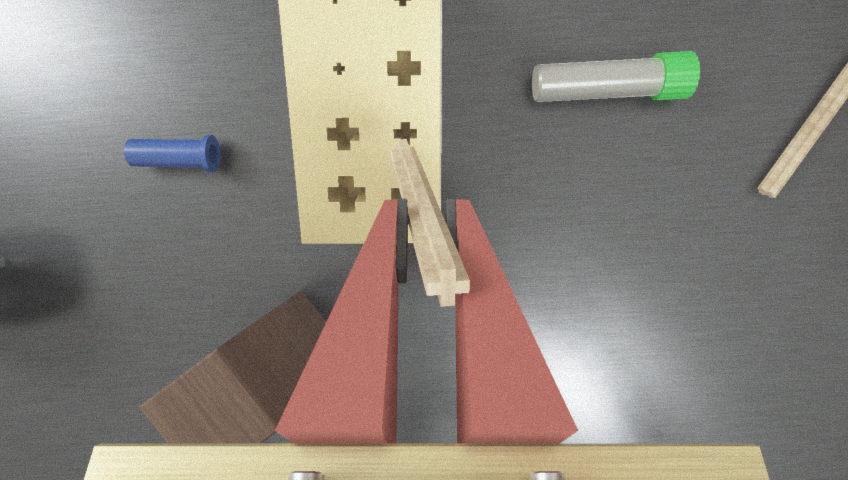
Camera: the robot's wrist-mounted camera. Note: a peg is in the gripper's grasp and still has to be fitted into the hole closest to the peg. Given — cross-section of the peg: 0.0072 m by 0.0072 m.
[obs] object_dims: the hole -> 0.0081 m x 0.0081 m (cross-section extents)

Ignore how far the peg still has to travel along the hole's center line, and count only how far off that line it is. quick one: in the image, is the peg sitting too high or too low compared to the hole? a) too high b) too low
b
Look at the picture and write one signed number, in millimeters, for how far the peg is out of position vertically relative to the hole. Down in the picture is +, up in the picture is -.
+1 mm
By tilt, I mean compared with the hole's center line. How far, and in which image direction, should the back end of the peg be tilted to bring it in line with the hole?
8° to the left
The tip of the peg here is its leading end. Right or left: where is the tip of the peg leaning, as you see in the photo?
left
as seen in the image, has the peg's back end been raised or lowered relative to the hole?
it's been lowered.
